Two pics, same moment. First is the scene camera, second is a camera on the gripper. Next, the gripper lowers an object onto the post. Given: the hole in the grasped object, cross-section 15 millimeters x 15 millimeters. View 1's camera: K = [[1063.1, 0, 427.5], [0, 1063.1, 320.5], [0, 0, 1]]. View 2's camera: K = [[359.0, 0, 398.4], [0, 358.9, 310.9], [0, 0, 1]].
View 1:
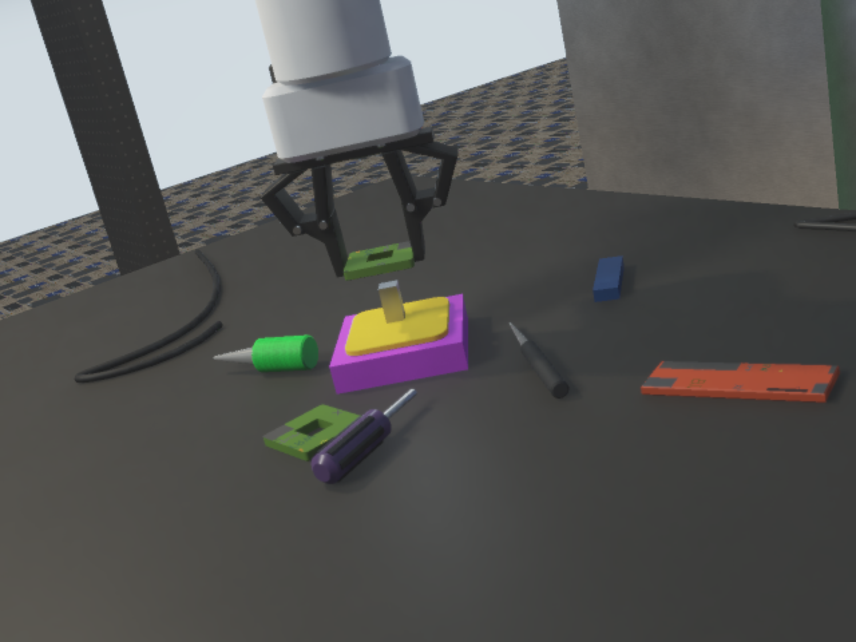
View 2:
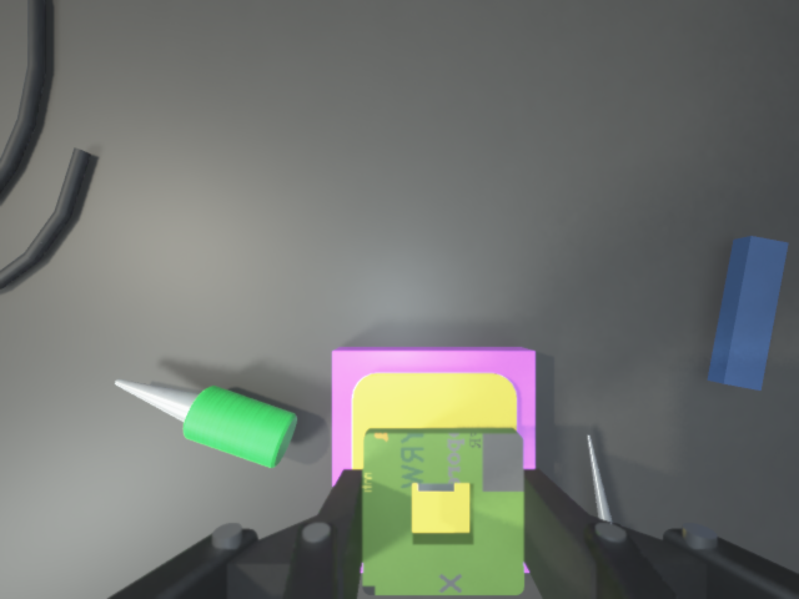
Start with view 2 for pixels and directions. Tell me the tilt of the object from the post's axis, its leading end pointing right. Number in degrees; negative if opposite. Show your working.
Leading end at [440, 503]
10 mm back along its center line: [445, 525]
If it were straight, that would be at [445, 526]
The difference has a component of 0.1 px right
At about 4.31 px/mm, that's 0.1 / 4.31 = 0.0 mm
Its tail end leans asin(0.0 / 10) = 0° that way
=> 0
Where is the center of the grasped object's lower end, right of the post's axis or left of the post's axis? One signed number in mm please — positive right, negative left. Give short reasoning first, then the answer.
Leading end at [440, 503], post at [436, 473]
Gap along the axis ≈ 13.2 mm
Pushed straight on, it lands at [435, 479]
Its miss has a component of 1.9 px left
Scale that way ≈ 3.37 px/mm
Offset = 1.9 / 3.37 = 0.6 mm
=> -0.6
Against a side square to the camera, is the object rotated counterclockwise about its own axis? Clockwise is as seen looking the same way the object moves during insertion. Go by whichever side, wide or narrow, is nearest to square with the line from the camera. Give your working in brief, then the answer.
Across its leading end, its midline runs from [364, 503] to [516, 503]
Square to the camera, that would run from [366, 519] to [515, 486]
So it's rolled about 13° clockwise
=> no
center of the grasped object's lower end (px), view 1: [382, 264]
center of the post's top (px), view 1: [387, 284]
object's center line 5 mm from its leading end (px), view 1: [380, 256]
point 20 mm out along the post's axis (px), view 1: [380, 252]
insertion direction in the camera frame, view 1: [0.21, 0.92, 0.33]
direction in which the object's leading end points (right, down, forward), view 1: [0.21, 0.92, 0.32]
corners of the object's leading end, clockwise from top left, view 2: [364, 426], [516, 426], [517, 579], [364, 579]
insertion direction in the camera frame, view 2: [0.00, 0.00, 1.00]
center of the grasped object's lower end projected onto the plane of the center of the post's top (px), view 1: [387, 285]
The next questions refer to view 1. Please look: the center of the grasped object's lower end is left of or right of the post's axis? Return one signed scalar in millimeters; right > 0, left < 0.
-0.4
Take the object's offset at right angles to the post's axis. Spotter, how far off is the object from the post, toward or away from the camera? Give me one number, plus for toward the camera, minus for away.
+1.7 mm
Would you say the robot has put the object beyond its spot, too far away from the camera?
No
